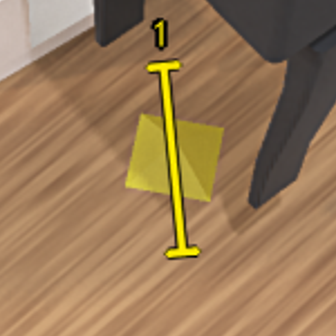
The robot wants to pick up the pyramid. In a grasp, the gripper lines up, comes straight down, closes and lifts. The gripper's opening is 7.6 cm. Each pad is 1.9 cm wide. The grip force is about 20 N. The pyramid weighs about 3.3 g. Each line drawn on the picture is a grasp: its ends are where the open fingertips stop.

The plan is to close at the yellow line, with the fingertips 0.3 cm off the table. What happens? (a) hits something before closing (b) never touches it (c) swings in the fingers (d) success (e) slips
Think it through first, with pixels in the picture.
Open fingertips: (163, 66) and (182, 252)
Way in: clear.
The fingers overlap it by 0.8 cm from their tips.
They meet a corner or a slope.
That's too steep for friction to hold.
Answer: e
